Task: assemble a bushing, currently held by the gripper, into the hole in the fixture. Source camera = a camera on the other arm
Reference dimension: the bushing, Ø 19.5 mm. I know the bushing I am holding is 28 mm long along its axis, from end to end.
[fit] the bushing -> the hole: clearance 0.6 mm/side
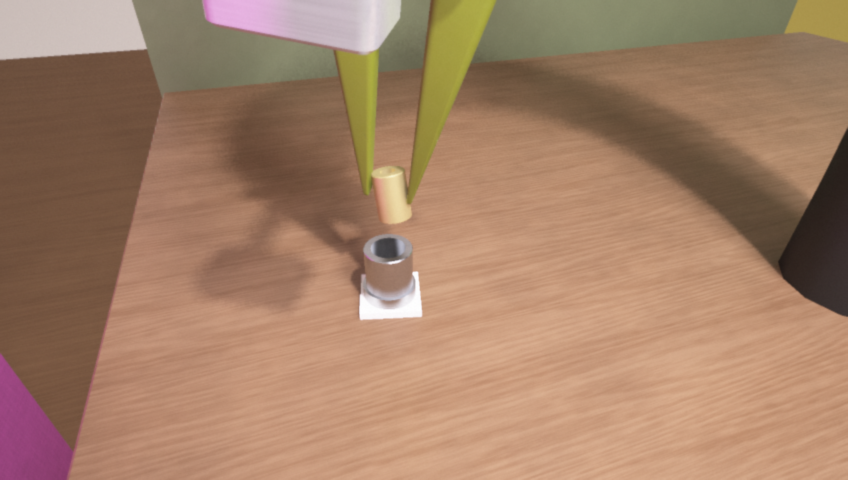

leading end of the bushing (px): [395, 216]
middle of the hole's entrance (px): [388, 247]
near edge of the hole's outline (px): [388, 258]
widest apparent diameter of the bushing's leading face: 33 px
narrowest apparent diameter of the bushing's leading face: 13 px
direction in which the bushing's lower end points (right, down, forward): [0.13, 0.89, 0.44]
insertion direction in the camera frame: [-0.01, 0.81, 0.58]
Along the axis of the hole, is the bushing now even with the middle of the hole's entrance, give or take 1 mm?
no
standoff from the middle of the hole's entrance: 18 mm
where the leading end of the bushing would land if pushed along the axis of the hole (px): [396, 241]
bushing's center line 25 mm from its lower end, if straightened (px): [394, 178]
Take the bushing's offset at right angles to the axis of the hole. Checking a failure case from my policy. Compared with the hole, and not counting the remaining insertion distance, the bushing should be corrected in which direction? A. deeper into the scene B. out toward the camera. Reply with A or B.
B
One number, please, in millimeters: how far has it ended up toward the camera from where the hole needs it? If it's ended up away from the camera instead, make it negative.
-6 mm
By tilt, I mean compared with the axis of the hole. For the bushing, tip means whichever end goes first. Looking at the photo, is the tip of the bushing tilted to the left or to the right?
To the right.
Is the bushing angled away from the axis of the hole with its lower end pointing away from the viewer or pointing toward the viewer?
toward
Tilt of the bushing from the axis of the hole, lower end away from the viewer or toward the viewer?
toward
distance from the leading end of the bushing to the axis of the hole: 8 mm
